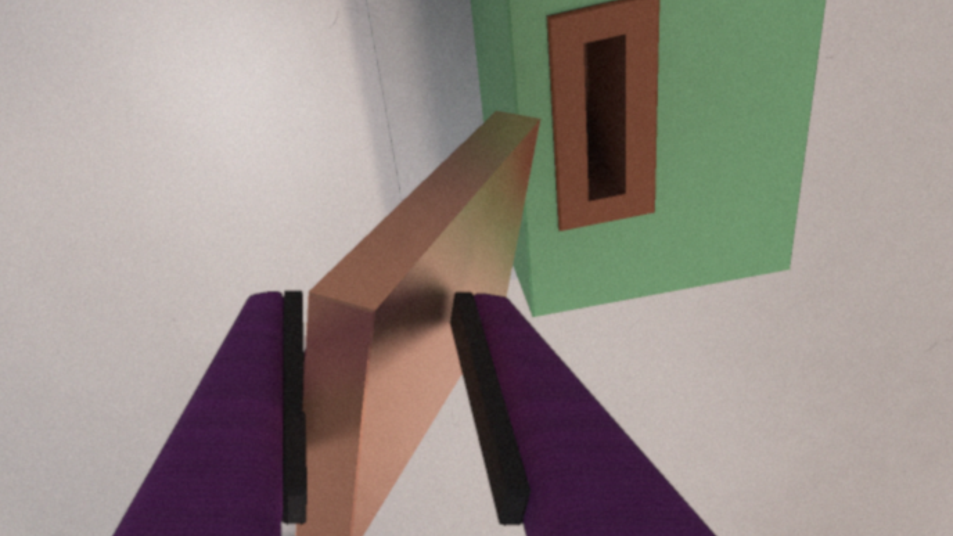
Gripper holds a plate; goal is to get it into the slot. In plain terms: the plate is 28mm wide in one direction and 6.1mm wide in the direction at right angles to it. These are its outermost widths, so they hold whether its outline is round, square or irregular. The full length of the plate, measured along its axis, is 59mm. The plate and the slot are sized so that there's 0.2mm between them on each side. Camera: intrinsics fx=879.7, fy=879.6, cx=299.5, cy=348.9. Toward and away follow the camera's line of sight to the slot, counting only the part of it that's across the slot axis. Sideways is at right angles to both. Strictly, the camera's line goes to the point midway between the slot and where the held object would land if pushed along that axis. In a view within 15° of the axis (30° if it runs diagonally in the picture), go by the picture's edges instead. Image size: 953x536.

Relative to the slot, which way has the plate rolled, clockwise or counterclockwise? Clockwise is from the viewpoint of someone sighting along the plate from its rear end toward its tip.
Clockwise
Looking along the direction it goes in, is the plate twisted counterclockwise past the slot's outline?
No.
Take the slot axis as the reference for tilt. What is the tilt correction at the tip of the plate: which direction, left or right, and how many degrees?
Left, 18.4°
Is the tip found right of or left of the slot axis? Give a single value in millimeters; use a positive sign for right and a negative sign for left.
-19.2
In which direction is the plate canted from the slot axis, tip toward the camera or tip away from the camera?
Away
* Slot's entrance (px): (605, 122)
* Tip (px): (501, 211)
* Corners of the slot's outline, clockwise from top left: (583, 43), (625, 33), (625, 194), (588, 201)
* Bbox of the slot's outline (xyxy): [583, 33, 625, 201]
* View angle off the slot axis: 30.0 deg
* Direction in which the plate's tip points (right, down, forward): [0.44, -0.47, 0.77]
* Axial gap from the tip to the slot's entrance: 26.2 mm
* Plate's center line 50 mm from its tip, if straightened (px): (599, 463)
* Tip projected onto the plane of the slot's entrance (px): (471, 133)
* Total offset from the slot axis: 22.1 mm
